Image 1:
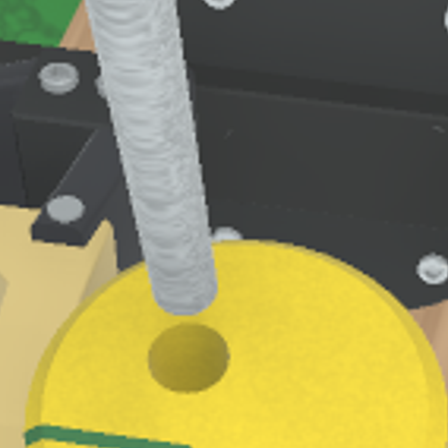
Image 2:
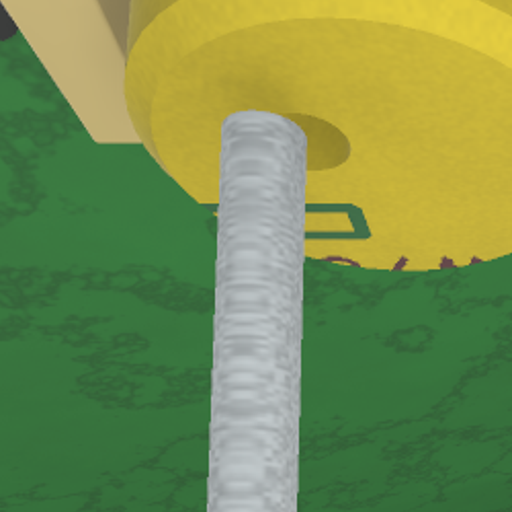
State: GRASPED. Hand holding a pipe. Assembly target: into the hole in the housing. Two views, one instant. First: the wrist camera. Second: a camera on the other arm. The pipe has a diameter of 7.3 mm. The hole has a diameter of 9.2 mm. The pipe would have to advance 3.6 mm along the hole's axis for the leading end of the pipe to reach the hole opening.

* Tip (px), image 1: (185,287)
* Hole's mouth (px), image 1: (188,357)
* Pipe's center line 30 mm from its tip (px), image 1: (149,103)
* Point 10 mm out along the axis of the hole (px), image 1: (179,305)
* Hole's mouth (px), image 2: (302,143)
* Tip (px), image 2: (264,134)
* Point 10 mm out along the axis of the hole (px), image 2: (298,238)
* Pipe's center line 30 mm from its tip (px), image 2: (254,464)
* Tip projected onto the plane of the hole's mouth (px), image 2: (266,98)
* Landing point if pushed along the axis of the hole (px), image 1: (188,306)

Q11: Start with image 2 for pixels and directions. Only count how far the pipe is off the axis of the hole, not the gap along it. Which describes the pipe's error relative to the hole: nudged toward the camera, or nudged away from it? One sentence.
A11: It's nudged toward the camera.

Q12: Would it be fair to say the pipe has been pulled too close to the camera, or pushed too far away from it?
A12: pulled

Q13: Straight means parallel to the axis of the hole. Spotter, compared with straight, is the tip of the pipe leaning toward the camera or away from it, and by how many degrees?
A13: Toward the camera, 2°

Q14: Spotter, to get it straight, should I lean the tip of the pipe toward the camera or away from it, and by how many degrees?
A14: Away from the camera, 2°

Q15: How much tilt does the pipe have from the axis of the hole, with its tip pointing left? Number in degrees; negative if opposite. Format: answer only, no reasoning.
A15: +1
